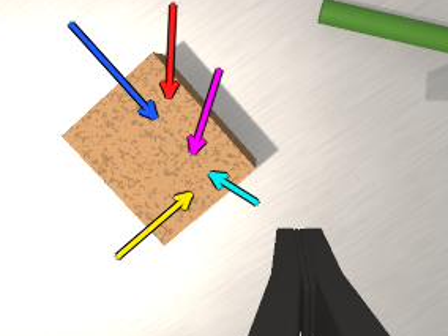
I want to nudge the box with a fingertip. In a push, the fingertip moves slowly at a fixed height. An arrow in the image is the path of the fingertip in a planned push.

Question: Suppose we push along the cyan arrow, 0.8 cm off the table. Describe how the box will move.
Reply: It slides along with almost no turn.
